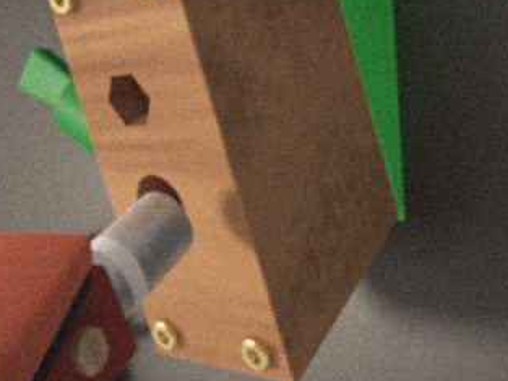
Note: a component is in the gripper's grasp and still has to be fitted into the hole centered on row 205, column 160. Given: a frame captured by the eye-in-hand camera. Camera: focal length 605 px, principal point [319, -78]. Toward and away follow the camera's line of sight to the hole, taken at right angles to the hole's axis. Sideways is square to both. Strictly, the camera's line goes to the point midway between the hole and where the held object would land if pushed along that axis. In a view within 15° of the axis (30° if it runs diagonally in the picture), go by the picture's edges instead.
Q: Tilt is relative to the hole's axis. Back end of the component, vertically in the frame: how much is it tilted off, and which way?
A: 3°, down

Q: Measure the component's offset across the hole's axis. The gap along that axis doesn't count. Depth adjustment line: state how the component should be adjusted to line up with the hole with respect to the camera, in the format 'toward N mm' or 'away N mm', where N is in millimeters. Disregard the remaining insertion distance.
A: away 11.6 mm

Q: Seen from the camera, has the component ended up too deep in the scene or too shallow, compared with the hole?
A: Too shallow

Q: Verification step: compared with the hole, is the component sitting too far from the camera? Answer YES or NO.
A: NO

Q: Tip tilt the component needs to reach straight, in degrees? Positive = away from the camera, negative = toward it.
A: +3°

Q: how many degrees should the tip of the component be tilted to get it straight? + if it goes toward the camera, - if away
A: -3°

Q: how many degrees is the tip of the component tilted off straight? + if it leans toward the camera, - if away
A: +3°
